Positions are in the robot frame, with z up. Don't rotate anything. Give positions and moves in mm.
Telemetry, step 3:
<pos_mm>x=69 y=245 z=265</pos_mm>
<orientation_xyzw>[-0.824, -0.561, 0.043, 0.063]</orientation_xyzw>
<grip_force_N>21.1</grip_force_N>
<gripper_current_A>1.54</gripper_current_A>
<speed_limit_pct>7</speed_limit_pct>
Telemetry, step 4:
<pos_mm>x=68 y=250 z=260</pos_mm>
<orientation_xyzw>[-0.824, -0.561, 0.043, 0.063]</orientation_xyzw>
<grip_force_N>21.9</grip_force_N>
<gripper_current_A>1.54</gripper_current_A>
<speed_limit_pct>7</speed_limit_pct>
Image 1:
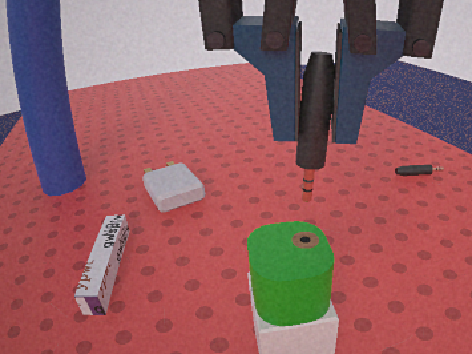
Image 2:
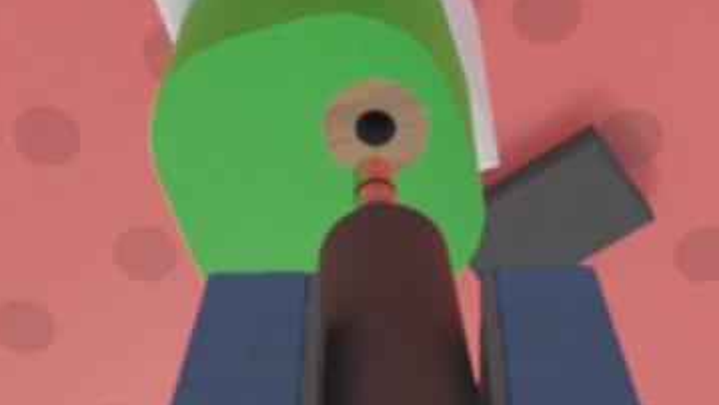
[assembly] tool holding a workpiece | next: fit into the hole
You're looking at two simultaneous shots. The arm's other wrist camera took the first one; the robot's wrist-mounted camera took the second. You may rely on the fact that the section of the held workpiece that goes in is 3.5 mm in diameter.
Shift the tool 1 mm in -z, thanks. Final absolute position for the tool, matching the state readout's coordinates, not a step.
x=68 y=250 z=259

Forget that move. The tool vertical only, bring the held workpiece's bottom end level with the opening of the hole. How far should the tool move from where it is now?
x=0 y=0 z=-15
